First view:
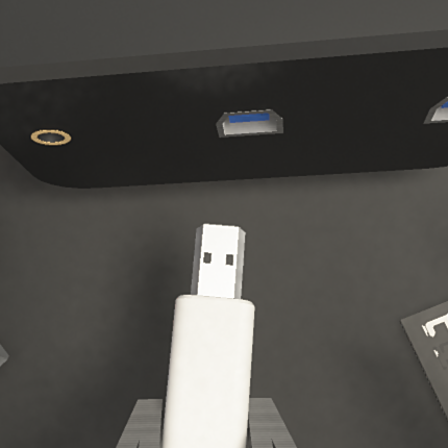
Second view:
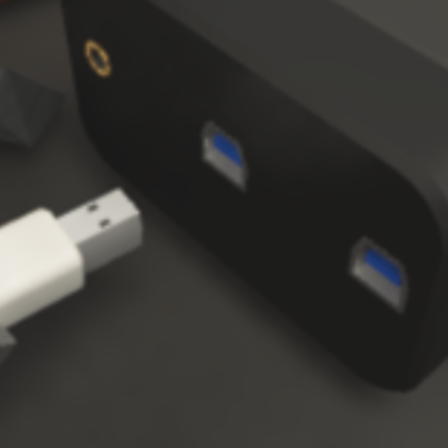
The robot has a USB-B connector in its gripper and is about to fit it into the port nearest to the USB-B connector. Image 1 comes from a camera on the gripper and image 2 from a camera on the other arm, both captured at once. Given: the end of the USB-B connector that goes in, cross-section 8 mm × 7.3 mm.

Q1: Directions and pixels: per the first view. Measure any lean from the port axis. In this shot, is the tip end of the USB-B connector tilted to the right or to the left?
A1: It's tilted to the right.
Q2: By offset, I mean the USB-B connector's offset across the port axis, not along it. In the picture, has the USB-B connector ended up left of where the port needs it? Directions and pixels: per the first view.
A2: Yes
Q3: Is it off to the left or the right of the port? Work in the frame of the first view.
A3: left
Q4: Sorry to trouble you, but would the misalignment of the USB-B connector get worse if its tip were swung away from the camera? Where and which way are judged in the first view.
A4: Yes
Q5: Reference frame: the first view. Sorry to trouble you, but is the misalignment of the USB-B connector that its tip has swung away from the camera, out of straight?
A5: Yes
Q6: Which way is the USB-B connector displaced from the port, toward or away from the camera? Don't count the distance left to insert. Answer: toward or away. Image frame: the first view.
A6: away
